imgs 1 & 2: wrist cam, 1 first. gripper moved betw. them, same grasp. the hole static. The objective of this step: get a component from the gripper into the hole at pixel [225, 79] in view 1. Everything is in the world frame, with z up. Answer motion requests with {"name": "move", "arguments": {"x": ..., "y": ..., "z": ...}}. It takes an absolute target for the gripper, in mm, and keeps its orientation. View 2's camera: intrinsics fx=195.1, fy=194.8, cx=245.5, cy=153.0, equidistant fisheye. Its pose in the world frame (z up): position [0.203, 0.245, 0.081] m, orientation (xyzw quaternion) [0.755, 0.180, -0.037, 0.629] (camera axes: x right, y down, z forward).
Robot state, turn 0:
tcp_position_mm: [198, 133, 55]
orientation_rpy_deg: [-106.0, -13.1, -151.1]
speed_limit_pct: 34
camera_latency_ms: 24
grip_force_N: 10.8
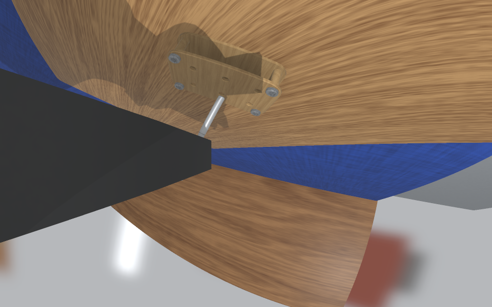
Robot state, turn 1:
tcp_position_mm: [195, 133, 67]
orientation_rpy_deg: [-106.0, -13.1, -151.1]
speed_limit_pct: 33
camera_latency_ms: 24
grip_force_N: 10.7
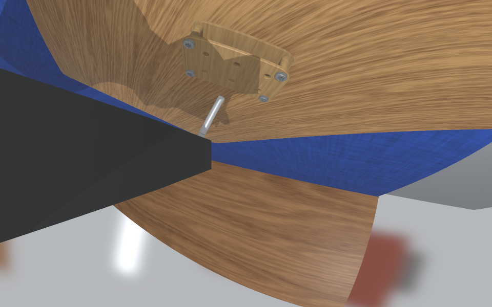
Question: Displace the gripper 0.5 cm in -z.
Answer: {"name": "move", "arguments": {"x": 195, "y": 133, "z": 62}}

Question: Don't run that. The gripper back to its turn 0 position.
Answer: {"name": "move", "arguments": {"x": 198, "y": 133, "z": 55}}
